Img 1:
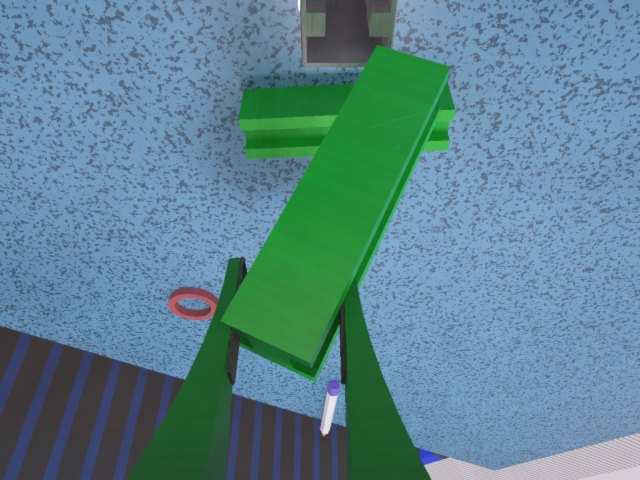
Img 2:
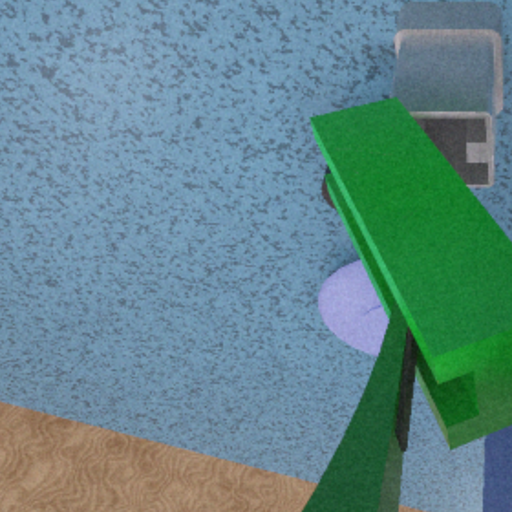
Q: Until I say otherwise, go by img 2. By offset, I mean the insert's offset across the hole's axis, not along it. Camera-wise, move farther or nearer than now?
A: Farther
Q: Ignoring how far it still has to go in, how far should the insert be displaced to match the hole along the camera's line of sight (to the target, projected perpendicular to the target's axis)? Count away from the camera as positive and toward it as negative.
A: +7.5 mm
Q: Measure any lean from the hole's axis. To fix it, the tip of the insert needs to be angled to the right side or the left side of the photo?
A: It needs to be angled to the right side.
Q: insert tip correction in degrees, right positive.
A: 21
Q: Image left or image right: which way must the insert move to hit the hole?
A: Image right
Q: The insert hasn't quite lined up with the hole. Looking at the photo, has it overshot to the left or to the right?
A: It has overshot to the left.
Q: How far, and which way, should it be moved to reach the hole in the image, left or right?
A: 21.3 mm right
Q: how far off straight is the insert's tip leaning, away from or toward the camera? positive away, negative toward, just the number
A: +20°
